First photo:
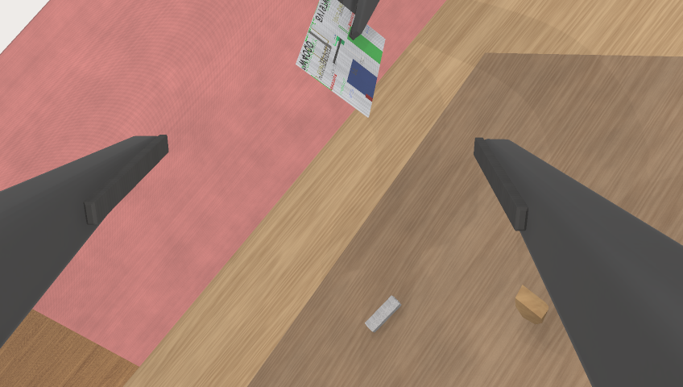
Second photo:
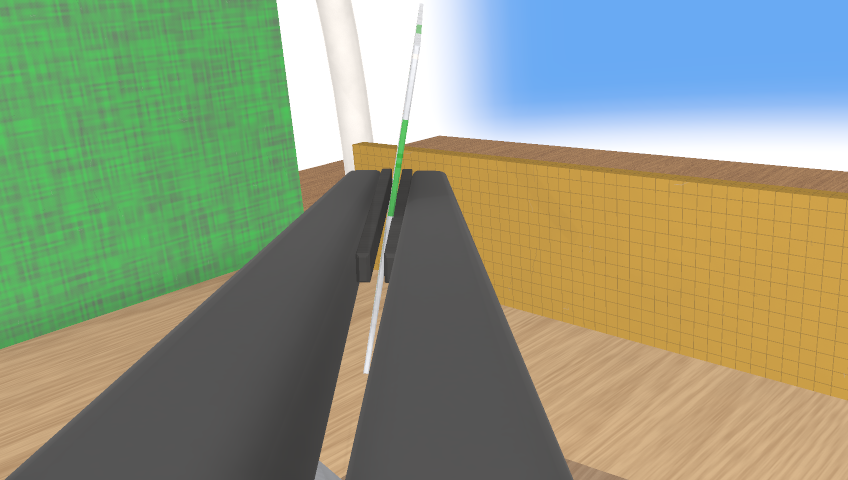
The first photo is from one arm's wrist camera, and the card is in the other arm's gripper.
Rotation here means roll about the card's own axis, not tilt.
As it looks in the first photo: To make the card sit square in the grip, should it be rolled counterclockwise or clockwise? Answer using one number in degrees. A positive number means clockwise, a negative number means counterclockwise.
9.3

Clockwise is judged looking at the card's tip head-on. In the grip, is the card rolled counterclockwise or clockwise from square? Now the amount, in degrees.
Counterclockwise, 9.3°
